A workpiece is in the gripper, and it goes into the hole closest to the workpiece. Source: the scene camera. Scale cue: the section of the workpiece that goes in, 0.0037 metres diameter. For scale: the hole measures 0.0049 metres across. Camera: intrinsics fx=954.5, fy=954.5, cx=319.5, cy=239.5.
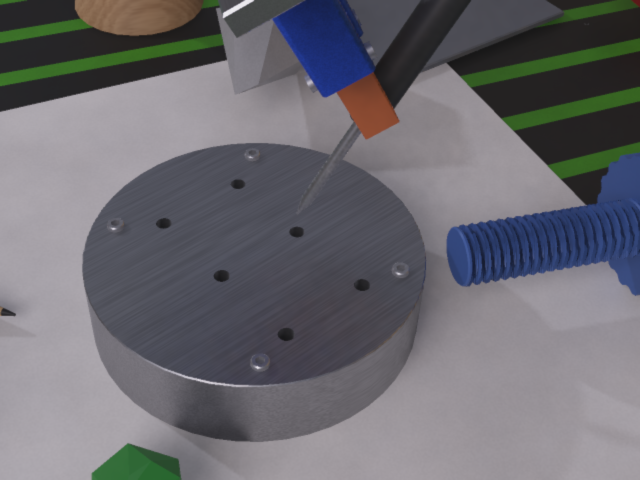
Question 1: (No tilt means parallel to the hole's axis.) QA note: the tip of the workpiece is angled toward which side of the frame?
Left
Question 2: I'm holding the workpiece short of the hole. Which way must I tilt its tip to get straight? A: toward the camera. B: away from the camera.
B
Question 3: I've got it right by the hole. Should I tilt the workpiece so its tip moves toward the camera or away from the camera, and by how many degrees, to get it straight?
Tip away from the camera, 16°
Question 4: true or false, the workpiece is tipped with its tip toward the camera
true
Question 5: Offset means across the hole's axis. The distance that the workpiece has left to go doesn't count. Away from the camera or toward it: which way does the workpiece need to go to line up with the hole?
away
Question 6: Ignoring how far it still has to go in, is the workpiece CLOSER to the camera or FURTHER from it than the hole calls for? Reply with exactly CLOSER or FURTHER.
CLOSER
